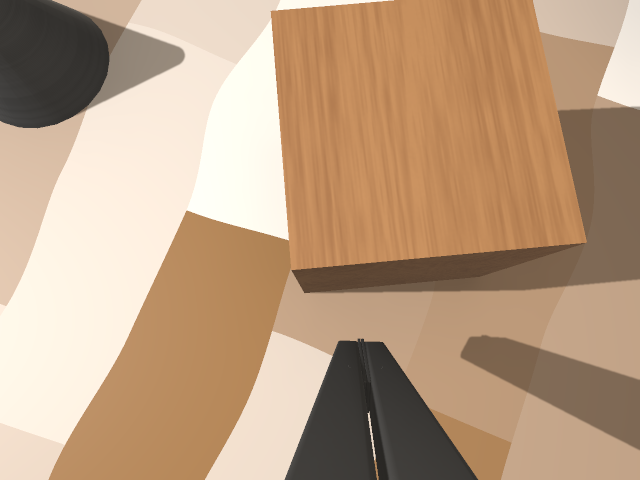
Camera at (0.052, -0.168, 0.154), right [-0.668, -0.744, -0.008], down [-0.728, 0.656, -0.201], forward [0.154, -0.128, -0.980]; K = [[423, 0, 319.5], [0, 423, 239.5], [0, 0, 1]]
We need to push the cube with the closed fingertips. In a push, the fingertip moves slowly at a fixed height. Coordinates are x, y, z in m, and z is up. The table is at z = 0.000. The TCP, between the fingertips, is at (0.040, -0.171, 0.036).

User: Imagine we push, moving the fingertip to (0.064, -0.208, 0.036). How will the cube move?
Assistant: It slides along with almost no turn.

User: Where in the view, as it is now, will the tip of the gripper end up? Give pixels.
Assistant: (397, 201)
